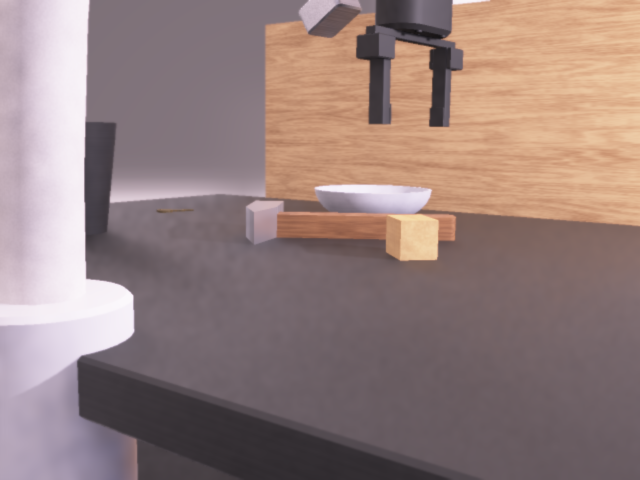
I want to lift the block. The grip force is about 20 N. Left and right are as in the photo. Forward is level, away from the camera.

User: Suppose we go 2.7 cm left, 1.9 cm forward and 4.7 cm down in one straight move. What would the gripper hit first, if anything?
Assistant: Nothing
